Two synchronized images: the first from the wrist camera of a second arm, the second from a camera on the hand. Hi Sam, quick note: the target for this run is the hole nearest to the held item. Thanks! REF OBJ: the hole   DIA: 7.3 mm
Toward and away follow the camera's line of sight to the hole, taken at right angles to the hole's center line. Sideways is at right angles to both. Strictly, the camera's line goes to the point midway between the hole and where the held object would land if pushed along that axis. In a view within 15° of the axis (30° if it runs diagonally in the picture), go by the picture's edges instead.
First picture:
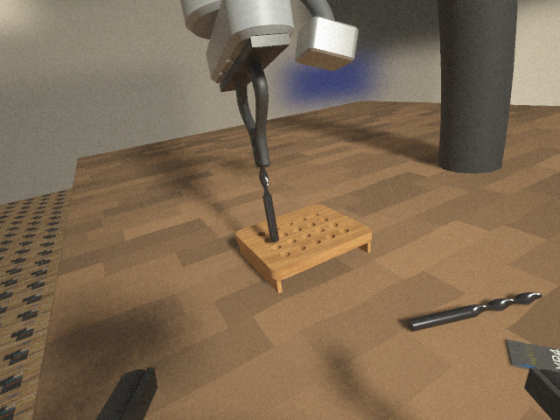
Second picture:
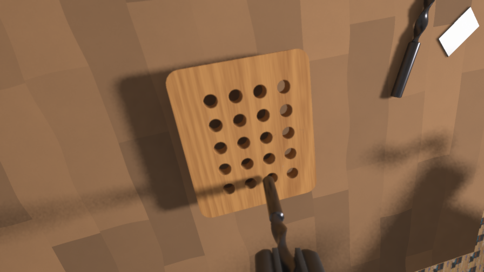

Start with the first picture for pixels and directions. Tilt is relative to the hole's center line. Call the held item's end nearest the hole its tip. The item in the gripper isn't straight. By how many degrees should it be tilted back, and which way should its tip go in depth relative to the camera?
11°, tip away from the camera
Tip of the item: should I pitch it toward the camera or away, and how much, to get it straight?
Away, 11°
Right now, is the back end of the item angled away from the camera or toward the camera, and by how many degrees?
Away from the camera, 11 degrees
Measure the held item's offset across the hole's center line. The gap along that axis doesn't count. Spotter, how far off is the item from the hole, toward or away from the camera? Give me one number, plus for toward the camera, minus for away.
-3 mm
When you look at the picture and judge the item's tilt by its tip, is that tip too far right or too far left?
The tip is too far right.
